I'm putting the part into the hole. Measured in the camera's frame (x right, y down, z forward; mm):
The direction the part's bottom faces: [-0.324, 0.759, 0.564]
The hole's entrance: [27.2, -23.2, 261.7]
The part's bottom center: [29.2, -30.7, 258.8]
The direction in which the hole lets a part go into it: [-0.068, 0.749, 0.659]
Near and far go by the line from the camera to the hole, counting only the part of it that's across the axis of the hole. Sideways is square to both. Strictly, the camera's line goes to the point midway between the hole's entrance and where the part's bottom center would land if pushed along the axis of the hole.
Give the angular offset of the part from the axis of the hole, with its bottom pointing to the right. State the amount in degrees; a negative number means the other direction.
-14
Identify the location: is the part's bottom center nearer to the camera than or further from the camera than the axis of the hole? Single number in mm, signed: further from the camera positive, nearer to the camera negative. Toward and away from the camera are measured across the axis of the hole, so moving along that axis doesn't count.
3
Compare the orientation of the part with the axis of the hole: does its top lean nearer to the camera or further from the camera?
Further
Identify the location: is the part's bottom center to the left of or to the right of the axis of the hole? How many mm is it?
Right, 1 mm
